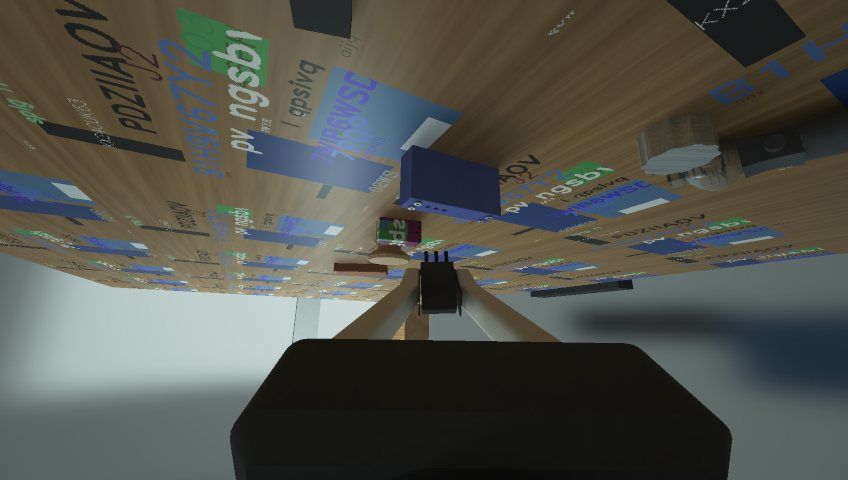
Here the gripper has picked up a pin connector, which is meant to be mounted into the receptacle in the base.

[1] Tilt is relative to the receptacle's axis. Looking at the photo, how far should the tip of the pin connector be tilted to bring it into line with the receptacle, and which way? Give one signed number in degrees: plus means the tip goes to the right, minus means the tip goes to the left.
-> 3°
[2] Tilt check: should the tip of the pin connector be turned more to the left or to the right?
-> right
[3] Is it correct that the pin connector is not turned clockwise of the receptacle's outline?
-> Yes
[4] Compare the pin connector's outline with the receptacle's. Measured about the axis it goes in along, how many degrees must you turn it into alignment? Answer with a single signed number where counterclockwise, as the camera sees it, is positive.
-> -26 degrees
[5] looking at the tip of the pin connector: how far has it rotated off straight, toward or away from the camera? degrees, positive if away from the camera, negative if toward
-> +16°
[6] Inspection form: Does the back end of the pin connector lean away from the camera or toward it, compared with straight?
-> The back end leans 16° toward the camera.
